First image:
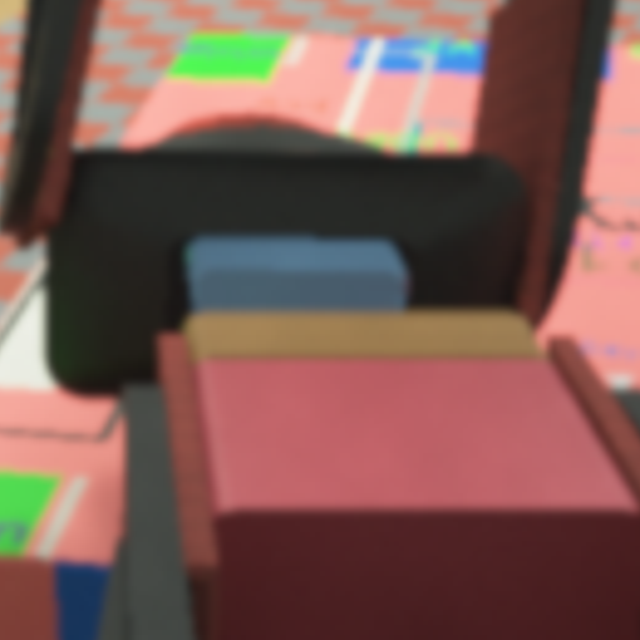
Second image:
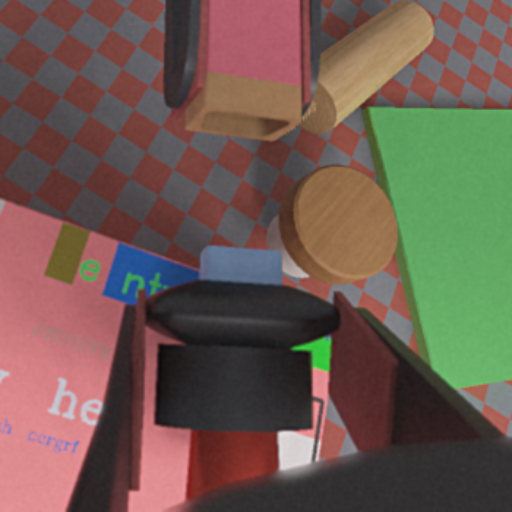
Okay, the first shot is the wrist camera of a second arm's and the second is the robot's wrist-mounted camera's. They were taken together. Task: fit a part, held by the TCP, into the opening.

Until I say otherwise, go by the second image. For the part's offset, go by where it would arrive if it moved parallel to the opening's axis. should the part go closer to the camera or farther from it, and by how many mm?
closer to the camera, 3.5 mm

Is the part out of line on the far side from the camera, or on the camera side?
On the far side from the camera, 3.5 mm.

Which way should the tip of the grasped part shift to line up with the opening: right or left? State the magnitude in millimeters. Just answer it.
0.4 mm right

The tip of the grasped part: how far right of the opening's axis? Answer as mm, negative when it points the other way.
-0.4

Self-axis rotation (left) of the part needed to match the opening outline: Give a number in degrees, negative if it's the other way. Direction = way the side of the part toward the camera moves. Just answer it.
-0.9
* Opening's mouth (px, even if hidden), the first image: [354, 430]
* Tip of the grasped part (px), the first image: [298, 331]
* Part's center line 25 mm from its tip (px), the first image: [272, 238]
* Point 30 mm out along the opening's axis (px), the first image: [308, 286]
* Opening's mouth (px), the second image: [241, 125]
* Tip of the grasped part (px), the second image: [237, 251]
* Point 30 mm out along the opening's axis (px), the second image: [239, 254]
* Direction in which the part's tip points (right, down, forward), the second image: [0.05, -0.96, 0.27]
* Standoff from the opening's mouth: 28.8 mm
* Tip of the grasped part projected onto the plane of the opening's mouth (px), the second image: [239, 130]
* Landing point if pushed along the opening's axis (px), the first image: [340, 478]
